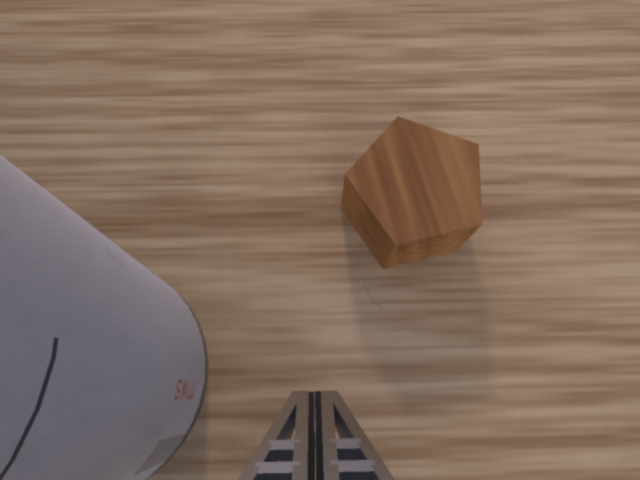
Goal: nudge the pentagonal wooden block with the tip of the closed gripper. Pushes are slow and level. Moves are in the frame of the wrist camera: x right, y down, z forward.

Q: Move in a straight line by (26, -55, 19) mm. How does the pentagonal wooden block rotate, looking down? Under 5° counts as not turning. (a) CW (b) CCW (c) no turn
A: c

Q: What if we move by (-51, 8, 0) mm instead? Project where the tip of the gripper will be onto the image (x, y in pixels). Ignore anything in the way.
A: (123, 426)

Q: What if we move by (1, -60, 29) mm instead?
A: (319, 184)

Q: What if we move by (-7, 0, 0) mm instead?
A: (288, 397)

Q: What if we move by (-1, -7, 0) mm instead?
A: (311, 371)

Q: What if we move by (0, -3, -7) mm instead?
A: (314, 393)

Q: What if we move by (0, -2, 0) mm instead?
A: (314, 391)

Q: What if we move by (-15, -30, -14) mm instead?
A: (251, 293)
